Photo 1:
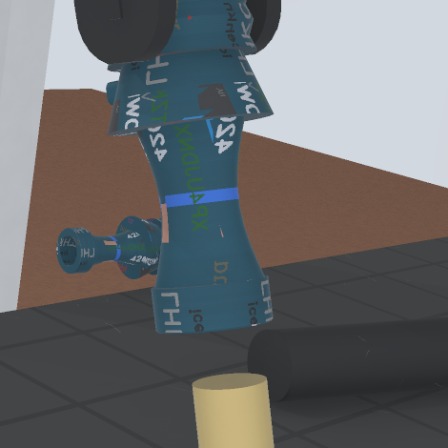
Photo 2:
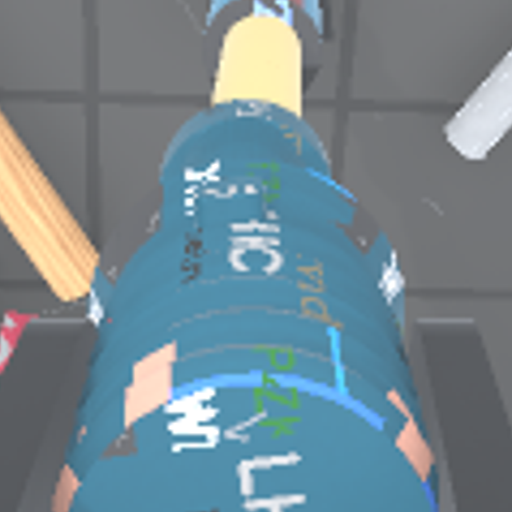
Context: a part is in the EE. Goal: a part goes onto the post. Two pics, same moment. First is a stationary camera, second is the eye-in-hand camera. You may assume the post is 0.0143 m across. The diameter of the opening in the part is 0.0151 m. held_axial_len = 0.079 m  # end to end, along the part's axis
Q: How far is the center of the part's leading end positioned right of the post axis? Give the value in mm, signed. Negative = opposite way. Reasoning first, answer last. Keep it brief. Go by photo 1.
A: Leading end at (214, 325), post at (229, 381)
Gap along the axis ≈ 10.8 mm
Pushed straight on, it lands at (220, 381)
Its miss has a component of 8.9 px left
Scale that way ≈ 5.25 px/mm
Offset = 8.9 / 5.25 = 1.7 mm
So: -1.7

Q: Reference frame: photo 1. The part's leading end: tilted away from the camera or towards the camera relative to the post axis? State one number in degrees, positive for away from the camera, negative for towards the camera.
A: -4
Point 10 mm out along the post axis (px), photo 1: (223, 329)
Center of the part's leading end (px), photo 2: (245, 180)
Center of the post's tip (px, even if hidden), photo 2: (251, 162)
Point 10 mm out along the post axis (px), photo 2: (249, 191)
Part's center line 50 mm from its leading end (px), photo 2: (248, 364)
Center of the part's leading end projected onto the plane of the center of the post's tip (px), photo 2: (248, 150)

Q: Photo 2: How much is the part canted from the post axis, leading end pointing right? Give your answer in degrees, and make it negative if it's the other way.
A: -2

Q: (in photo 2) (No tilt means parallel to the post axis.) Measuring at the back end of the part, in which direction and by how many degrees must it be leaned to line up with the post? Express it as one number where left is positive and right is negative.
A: +2°
